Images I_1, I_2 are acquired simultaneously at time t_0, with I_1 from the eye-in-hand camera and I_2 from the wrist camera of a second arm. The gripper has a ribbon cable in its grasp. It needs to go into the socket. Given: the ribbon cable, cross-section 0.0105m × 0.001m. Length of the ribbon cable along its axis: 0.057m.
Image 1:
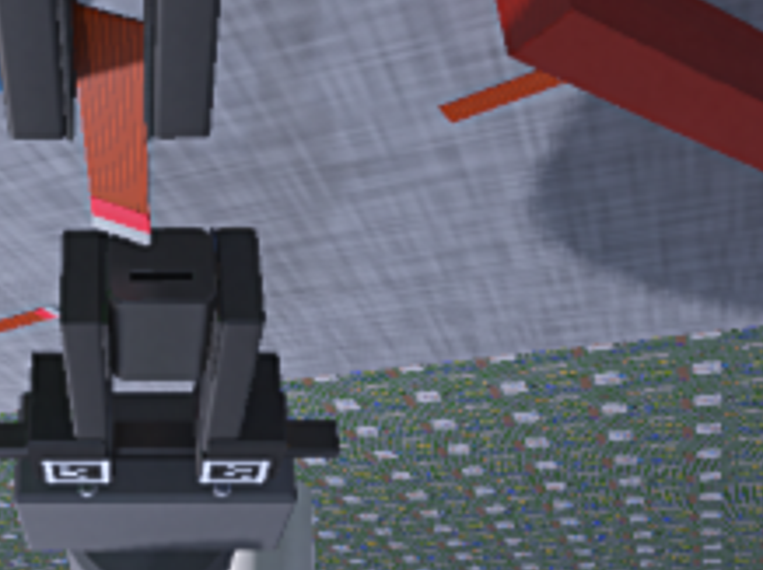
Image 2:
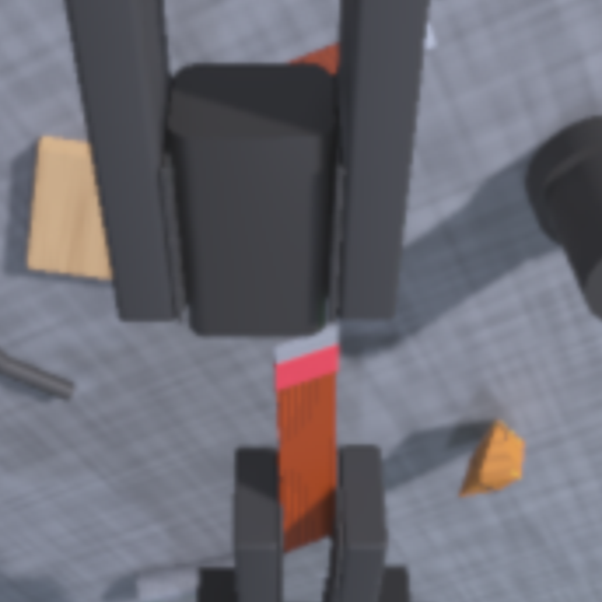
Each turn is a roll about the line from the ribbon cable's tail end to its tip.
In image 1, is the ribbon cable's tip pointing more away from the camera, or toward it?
Away

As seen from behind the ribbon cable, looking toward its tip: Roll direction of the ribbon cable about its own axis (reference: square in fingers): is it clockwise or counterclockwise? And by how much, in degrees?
Clockwise, 23°

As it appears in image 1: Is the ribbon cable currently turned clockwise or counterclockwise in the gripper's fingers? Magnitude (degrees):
Clockwise, 23°

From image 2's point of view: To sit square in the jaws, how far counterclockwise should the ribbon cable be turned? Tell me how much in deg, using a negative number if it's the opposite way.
-23

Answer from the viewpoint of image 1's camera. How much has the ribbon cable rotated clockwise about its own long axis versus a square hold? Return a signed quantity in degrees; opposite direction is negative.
23
